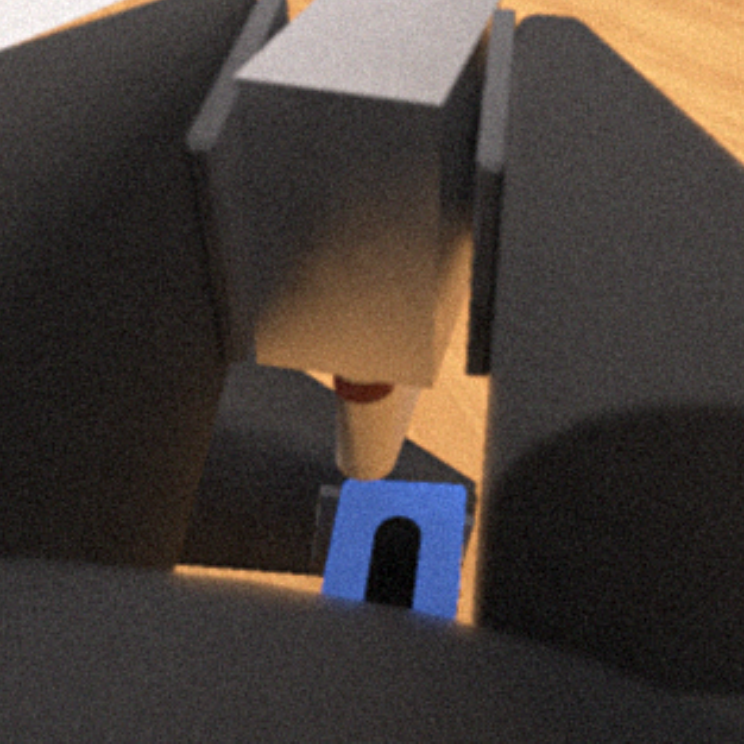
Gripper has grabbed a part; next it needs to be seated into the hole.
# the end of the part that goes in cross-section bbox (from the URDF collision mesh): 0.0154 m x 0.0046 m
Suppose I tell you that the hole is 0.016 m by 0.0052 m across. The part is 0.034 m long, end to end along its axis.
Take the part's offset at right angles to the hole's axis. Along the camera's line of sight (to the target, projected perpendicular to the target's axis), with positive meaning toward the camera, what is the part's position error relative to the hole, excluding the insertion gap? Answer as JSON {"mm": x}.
{"mm": 2.9}

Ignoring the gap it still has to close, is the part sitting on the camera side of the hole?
Yes

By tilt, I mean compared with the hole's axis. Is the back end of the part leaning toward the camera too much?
No

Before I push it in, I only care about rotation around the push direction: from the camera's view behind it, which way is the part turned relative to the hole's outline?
Clockwise

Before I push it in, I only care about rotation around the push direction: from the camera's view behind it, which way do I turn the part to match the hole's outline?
Counterclockwise

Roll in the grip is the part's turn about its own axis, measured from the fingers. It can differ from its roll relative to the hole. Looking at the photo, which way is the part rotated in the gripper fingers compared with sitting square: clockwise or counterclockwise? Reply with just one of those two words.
clockwise

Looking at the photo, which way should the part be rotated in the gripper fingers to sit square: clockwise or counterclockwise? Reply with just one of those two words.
counterclockwise
